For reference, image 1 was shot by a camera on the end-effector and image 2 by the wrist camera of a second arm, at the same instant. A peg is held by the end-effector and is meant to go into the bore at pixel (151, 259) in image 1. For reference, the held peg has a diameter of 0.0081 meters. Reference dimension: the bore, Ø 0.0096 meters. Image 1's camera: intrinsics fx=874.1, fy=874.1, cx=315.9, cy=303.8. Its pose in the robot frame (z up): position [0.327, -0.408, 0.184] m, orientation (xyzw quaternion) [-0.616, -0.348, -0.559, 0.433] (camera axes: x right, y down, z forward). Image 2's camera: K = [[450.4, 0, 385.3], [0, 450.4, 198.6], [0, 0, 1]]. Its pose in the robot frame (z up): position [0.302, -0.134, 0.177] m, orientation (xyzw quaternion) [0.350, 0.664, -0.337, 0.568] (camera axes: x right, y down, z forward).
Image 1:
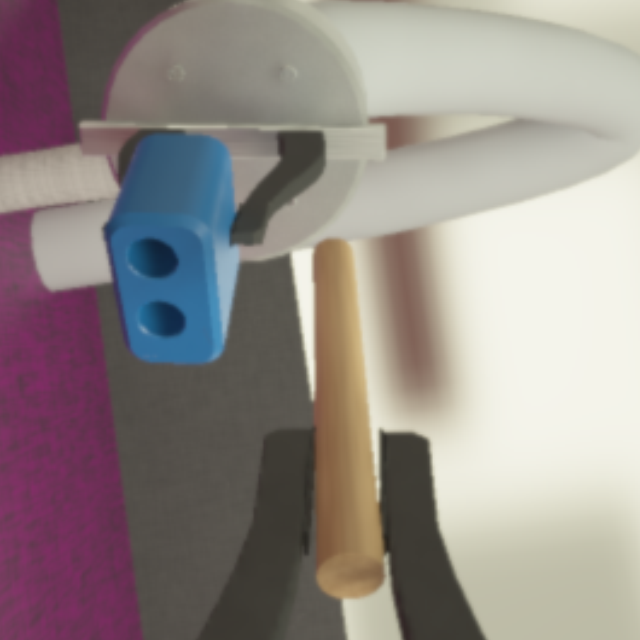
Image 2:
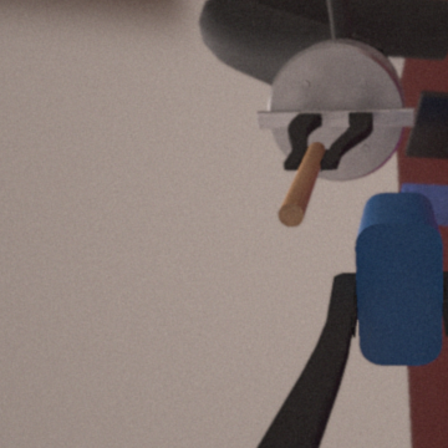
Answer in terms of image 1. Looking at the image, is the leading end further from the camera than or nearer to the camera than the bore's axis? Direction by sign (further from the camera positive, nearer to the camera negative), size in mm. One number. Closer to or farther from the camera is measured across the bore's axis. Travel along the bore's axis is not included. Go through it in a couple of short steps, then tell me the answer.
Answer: Image 1: leading end at [333, 256], bore at [151, 259]
Image 2: leading end at [290, 215], bore at [402, 220]
Let g be the gap along the axis, d the offset away from image 1's camera, and s the offset to the right in image 1
s ≈ 33.8 mm
In image 1 it looks -10.6 mm out along the axis: 0.63 g + 0.77 d - 0.12 s = -10.6
In image 2 it looks 3.2 mm out along the axis: 0.3 g - 0.94 d - 0.16 s = 3.2
Solving: g = 0.6 mm, d = -9.0 mm
Answer: -9.0
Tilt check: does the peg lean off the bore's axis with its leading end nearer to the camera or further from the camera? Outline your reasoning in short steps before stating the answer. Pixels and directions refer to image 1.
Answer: If it were straight, the peg would be seen about 37° from end-on
It's seen about 30° from end-on
Its tail end leans 37 - 30 = 7° nearer to the camera, so its leading end points further from the camera
Answer: further
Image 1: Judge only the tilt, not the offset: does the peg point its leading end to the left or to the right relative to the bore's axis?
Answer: left
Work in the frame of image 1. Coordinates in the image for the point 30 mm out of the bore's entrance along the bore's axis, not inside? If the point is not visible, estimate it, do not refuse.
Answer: [118, 367]
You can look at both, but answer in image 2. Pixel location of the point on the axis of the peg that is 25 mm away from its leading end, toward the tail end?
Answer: [302, 187]
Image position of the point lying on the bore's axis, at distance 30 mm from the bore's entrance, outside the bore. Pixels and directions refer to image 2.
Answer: [401, 196]
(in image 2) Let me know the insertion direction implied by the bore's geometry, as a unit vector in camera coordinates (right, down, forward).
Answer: [-0.02, 0.26, -0.97]
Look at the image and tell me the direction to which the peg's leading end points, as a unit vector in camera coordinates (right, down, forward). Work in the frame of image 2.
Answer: [0.03, 0.37, -0.93]
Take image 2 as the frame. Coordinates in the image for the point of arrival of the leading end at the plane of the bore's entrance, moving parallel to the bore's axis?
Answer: [290, 216]
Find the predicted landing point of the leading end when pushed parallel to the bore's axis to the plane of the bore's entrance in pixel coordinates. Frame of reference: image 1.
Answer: [333, 254]
